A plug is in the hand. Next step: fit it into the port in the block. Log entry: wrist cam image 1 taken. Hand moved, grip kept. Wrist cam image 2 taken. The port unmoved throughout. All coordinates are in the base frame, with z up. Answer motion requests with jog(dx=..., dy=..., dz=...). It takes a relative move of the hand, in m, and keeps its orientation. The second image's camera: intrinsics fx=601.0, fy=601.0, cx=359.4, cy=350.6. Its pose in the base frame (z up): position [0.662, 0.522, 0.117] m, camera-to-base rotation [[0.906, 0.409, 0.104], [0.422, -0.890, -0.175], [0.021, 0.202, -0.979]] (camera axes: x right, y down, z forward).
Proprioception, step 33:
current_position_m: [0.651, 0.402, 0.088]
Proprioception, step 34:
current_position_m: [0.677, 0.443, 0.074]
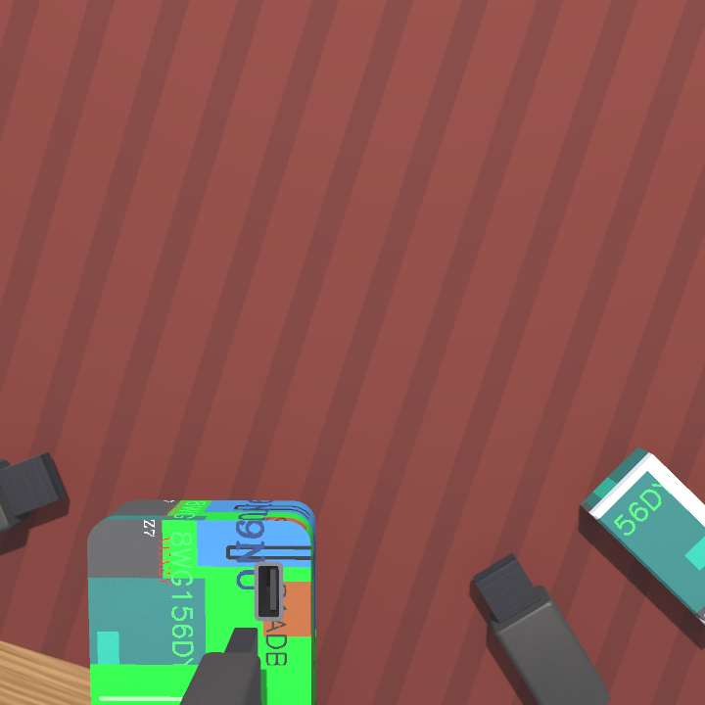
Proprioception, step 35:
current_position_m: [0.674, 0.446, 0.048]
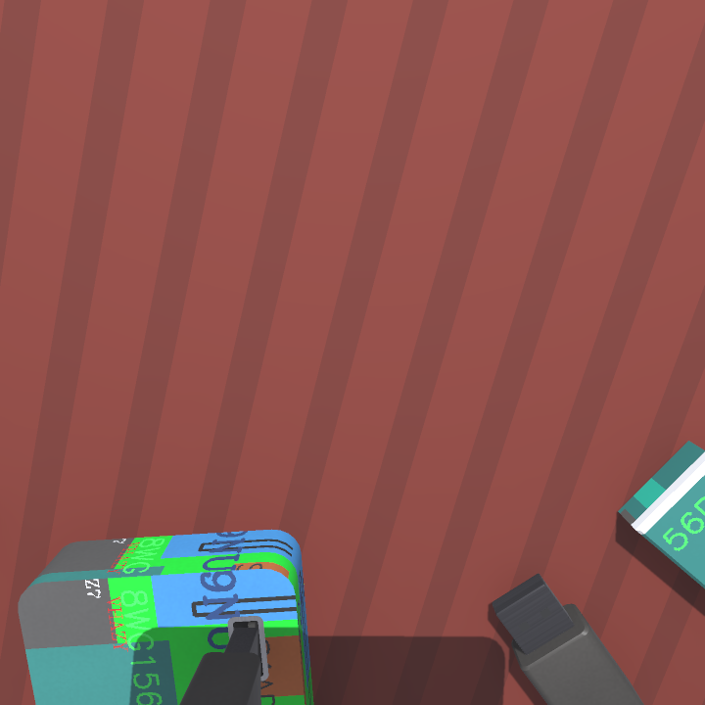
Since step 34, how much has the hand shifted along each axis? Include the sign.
[-0.003, 0.003, -0.026]
